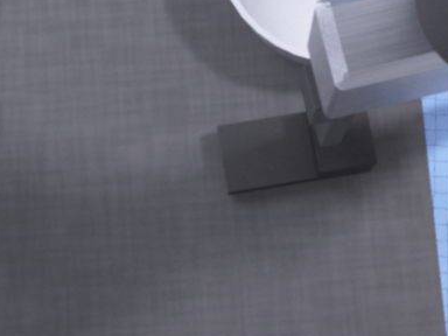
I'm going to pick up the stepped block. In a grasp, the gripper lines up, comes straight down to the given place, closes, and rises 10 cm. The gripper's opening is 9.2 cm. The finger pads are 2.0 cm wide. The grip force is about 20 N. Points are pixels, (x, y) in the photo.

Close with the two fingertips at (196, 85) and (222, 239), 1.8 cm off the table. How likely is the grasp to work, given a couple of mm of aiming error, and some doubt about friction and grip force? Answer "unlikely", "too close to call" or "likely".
unlikely
